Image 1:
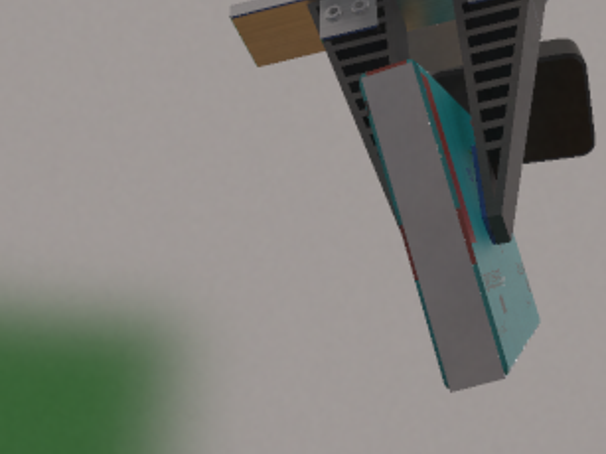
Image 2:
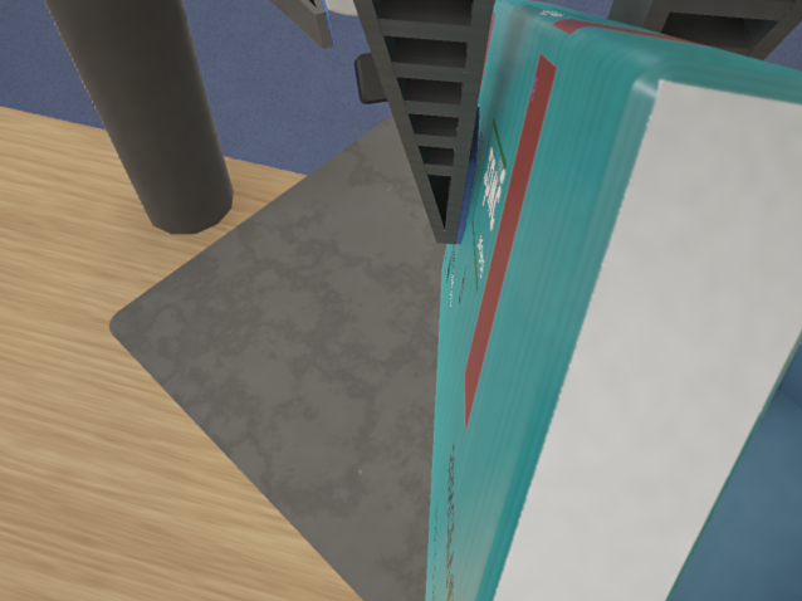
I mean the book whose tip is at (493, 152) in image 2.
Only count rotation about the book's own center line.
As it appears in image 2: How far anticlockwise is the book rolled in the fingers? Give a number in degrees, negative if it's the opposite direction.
-5
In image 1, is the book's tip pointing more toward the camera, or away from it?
toward
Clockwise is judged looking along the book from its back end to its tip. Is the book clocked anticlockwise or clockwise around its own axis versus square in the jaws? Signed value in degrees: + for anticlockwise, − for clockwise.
-5
